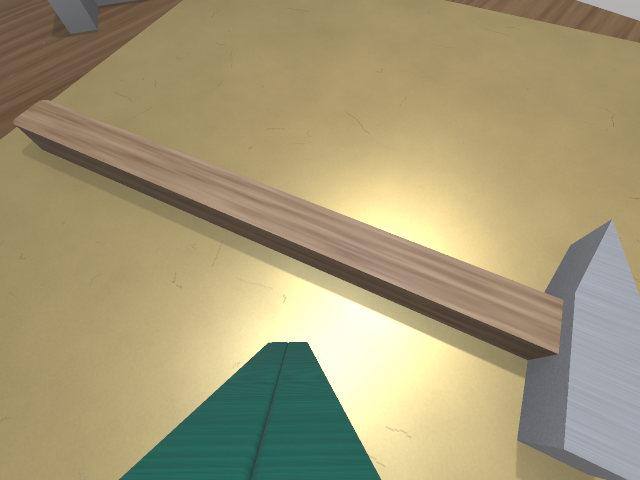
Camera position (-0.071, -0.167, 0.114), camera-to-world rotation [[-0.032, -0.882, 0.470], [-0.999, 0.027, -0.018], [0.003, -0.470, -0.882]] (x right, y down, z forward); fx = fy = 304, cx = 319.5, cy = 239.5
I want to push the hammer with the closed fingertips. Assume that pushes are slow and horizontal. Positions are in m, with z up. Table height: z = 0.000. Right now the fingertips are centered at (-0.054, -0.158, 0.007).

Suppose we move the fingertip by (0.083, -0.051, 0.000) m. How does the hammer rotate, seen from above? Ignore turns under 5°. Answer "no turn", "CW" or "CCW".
CW

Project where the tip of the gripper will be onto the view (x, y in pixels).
(402, 156)

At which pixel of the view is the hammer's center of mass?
(515, 322)
